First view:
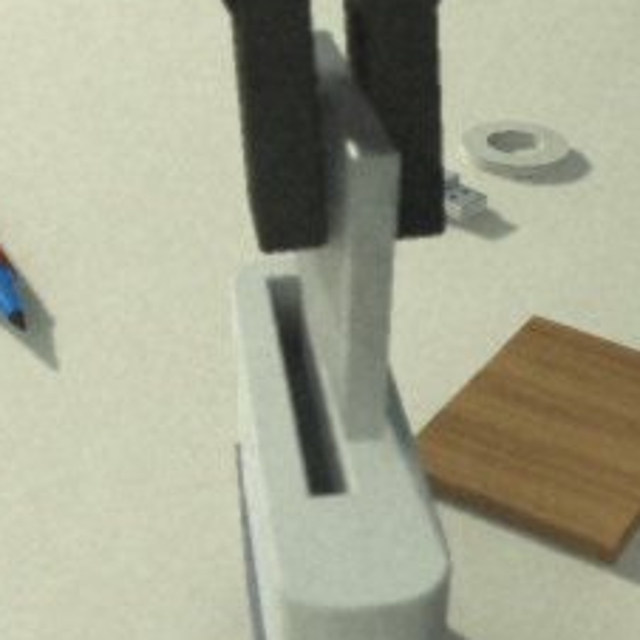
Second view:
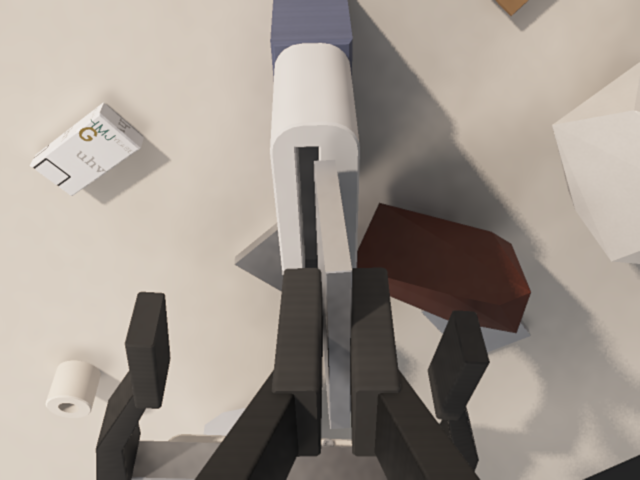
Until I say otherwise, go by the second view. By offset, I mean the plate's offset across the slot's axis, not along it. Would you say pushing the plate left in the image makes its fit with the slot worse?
No
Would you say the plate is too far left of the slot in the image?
No
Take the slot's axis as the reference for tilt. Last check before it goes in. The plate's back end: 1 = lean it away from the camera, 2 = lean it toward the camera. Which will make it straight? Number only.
1
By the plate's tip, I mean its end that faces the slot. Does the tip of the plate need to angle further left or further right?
Further right
